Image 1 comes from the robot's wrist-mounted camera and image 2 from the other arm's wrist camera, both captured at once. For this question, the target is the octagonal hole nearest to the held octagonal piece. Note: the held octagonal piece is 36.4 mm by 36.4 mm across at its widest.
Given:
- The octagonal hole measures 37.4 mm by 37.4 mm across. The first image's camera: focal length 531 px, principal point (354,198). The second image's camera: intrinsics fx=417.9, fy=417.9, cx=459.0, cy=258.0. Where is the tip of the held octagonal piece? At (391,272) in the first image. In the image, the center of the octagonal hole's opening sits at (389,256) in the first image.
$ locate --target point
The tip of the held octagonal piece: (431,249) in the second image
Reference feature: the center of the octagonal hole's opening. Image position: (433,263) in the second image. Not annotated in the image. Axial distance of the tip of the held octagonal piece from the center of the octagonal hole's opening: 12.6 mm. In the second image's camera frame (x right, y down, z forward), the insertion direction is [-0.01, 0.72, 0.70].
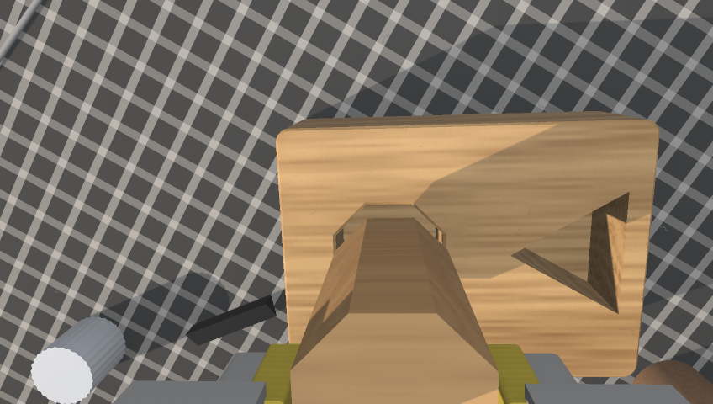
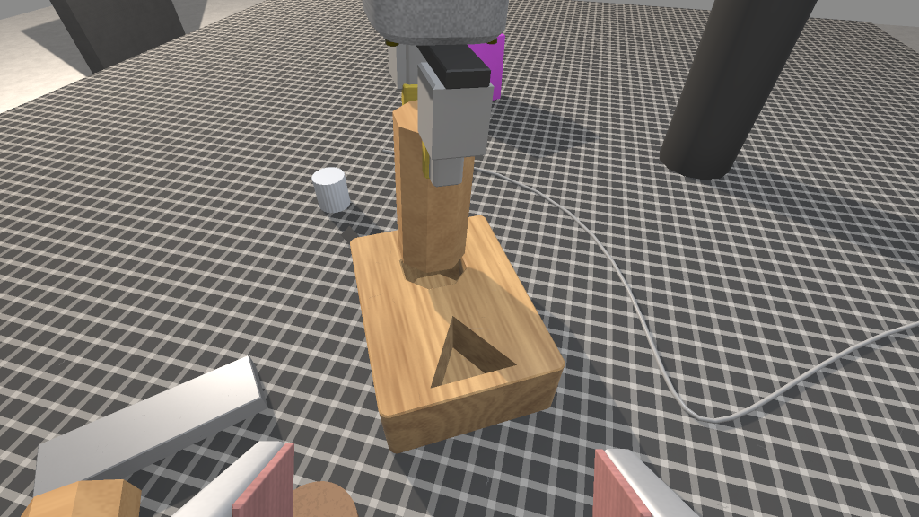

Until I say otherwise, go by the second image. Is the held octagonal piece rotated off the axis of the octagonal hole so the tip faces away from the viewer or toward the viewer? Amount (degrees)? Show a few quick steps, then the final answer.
If it were straight, the held octagonal piece would be seen about 47° from end-on
It's seen about 48° from end-on
Its back end leans 48 - 47 = 1° away from the viewer, so its tip points toward the viewer
So: Toward, 1°
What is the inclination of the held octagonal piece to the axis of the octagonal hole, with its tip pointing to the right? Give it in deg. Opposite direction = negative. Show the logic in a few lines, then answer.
Tip at (431,249)
30 mm back along its center line: (432,207)
If it were straight, that would be at (429,208)
The difference has a component of 3.4 px to the right
At about 1.87 px/mm, that's 3.4 / 1.87 = 1.8 mm
Its back end leans asin(1.8 / 30) = 3° that way, so its tip points to the left
So: -3
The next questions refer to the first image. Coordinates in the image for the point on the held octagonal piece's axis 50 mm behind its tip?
(392,336)
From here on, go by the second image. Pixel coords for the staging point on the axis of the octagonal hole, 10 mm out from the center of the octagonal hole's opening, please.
(433,251)
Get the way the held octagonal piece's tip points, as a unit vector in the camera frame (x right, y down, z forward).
[-0.07, 0.73, 0.68]
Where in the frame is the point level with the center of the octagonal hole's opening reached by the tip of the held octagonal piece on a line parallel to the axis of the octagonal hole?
(432,264)
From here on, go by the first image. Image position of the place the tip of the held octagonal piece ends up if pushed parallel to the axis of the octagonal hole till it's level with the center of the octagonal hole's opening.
(391,259)
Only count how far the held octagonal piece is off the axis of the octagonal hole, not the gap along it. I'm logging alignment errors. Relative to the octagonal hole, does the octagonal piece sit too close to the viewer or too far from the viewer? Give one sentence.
It sits too far from the viewer.
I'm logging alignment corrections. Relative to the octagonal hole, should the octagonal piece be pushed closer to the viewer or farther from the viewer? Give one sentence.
It should be pushed closer to the viewer.
